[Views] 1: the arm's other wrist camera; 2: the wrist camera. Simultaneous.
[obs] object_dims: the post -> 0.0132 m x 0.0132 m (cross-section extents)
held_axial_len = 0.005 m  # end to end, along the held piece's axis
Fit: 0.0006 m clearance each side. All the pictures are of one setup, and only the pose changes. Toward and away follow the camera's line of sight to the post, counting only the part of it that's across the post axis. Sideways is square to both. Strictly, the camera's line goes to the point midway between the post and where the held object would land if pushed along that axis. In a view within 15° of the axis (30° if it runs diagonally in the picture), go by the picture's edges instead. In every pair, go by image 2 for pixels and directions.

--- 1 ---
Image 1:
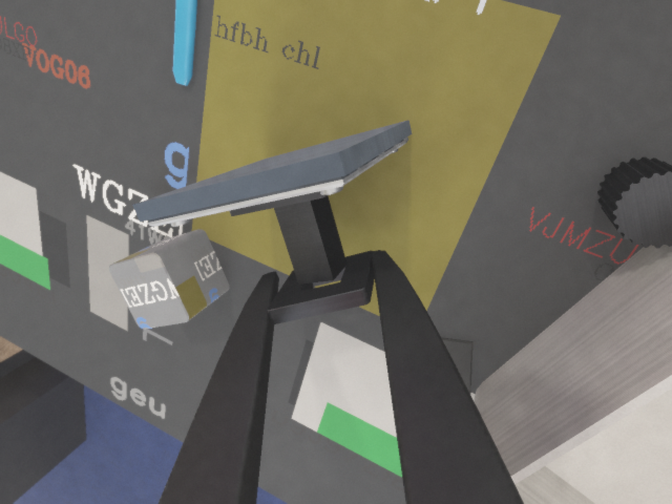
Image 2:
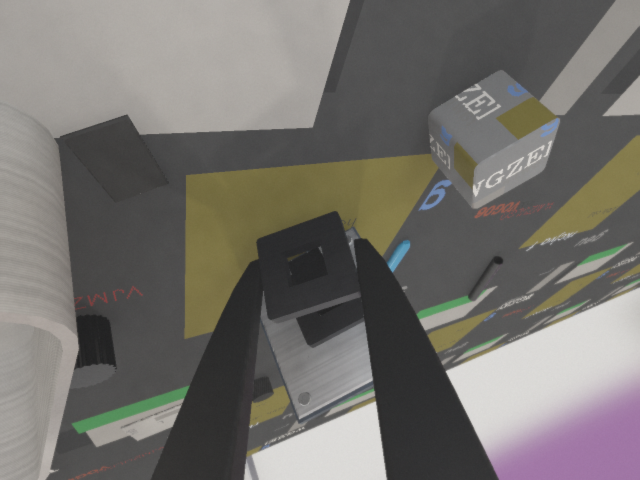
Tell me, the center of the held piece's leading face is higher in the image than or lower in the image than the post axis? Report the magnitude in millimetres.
Lower, 0.4 mm
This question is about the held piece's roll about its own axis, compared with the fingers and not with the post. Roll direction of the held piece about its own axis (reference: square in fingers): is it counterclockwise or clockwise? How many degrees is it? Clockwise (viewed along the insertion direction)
Counterclockwise, 6°
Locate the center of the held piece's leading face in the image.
(309, 268)

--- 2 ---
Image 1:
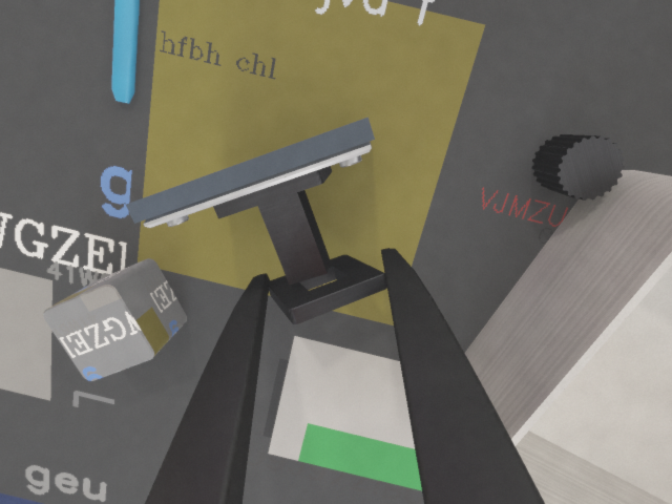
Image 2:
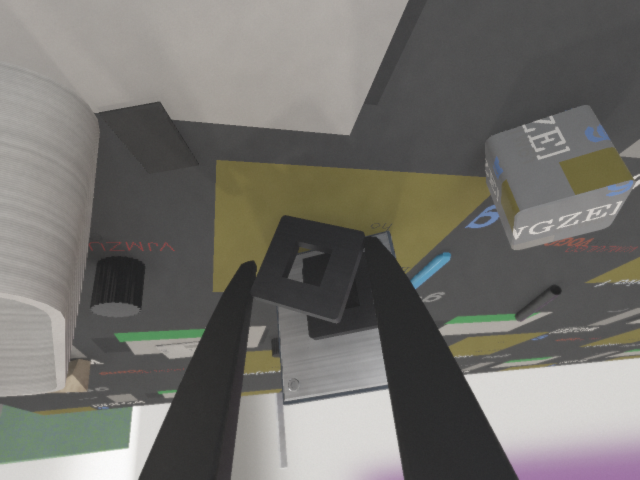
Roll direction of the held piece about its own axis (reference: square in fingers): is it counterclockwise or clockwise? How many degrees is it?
Clockwise, 26°
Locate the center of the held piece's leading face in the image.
(310, 268)

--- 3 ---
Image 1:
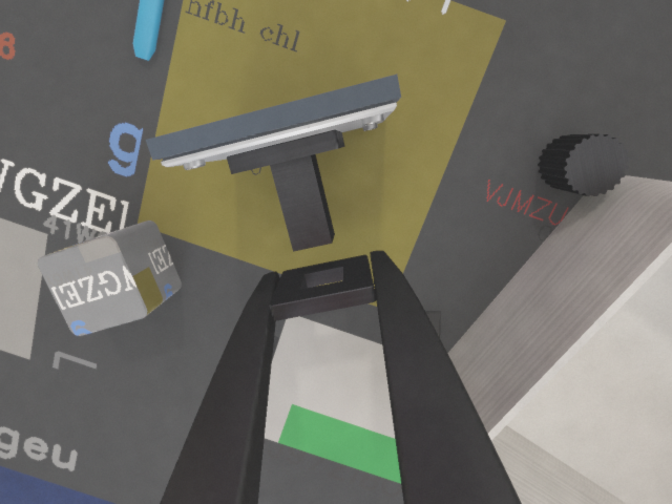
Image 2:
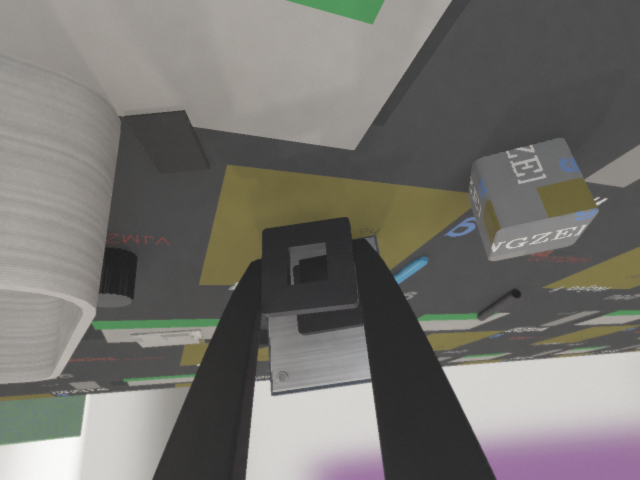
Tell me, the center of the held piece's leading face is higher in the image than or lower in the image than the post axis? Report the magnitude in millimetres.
Lower, 2.9 mm
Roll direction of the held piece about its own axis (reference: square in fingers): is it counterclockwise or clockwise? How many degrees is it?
Clockwise, 3°
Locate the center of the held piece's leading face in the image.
(309, 268)

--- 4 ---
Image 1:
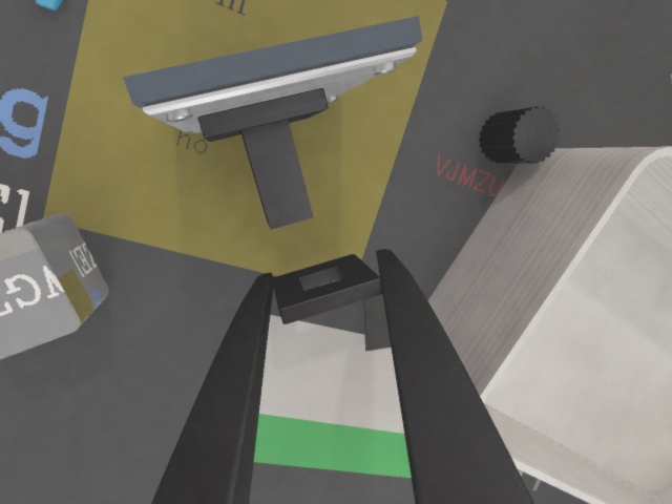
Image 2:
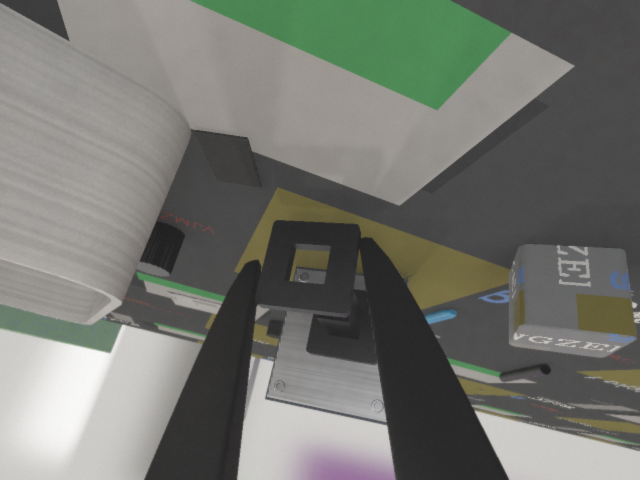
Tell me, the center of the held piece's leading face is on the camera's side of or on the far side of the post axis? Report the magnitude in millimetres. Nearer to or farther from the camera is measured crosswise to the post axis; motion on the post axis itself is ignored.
Far side, 7.9 mm
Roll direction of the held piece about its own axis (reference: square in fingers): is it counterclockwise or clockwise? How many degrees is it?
Clockwise, 17°
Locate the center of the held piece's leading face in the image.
(311, 268)
